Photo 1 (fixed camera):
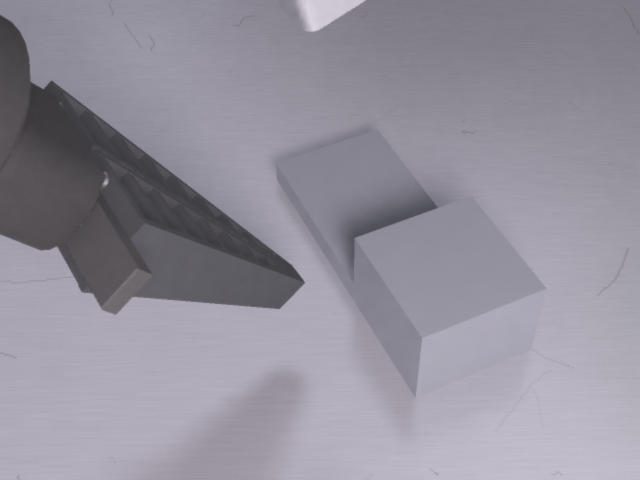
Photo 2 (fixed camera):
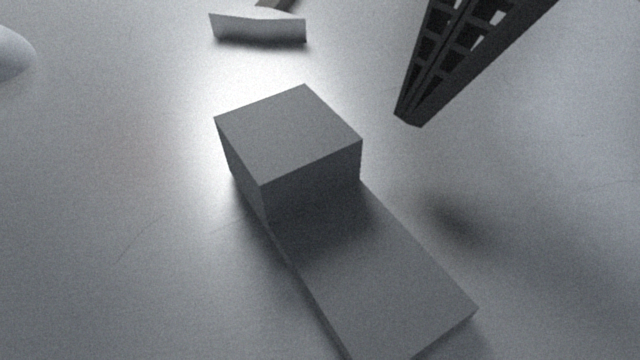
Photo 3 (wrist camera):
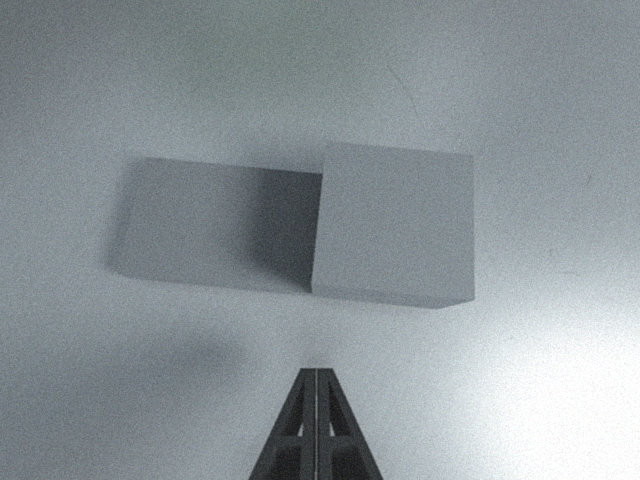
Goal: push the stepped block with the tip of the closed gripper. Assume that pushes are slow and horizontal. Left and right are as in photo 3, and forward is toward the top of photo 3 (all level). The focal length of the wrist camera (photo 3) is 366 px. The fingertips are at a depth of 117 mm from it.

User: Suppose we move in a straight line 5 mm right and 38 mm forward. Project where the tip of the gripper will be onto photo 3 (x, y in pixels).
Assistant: (332, 267)

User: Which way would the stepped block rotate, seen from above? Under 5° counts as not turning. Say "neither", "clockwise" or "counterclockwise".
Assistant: neither

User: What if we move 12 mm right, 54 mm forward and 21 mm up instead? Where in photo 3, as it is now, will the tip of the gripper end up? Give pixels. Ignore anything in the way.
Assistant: (358, 202)

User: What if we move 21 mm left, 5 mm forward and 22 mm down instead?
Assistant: (262, 363)

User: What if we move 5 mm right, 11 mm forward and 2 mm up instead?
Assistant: (330, 349)

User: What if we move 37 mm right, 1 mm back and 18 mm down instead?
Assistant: (416, 382)
